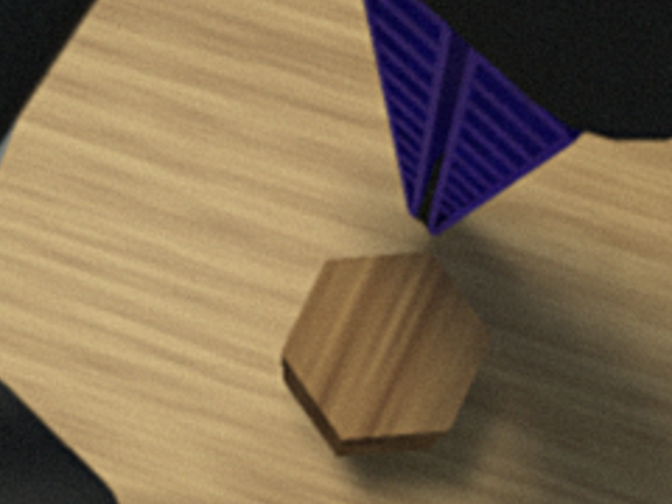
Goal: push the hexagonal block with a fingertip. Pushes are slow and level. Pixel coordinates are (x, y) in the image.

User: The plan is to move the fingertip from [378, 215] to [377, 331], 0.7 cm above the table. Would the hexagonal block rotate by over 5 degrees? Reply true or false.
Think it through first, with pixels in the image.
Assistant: In the image, it goes mostly down.
The center of mass is at [380, 360]. Projected to the push's height, it's at [377, 368].
The push's line passes through the center of mass.
Pushing down, through the center of mass, slides it with almost no turn.
Answer: false
